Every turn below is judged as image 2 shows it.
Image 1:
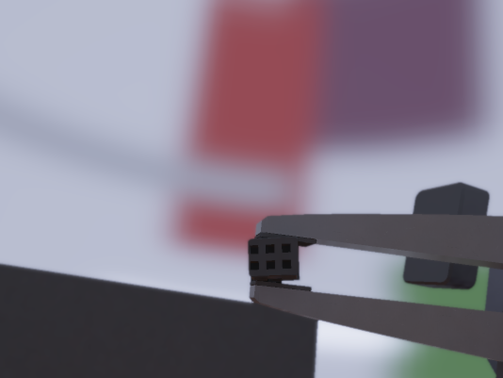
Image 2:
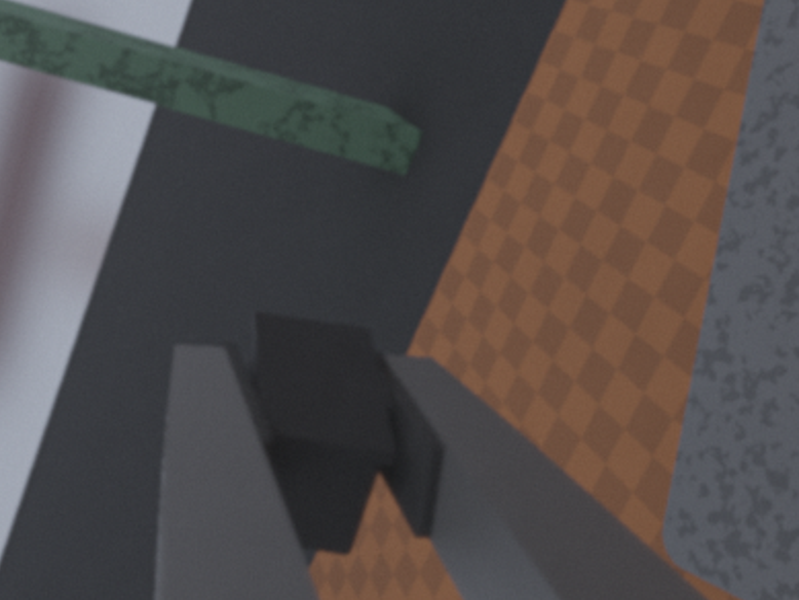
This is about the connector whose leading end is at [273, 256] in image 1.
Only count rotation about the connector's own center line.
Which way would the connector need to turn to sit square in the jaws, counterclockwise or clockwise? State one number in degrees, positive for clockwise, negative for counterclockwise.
-8
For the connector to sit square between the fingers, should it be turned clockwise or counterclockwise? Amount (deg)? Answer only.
Counterclockwise, 8°
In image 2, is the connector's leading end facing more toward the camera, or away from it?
Away
